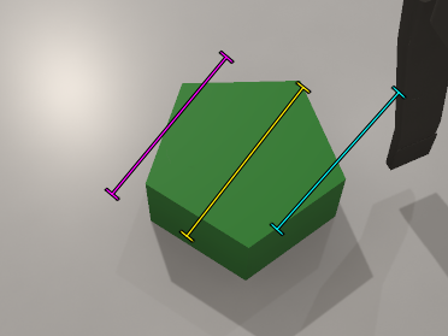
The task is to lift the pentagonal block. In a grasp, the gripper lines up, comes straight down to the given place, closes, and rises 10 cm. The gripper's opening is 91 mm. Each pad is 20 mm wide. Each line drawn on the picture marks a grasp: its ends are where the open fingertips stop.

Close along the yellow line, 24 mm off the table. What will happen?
It's held firmly, and lifts cleanly.
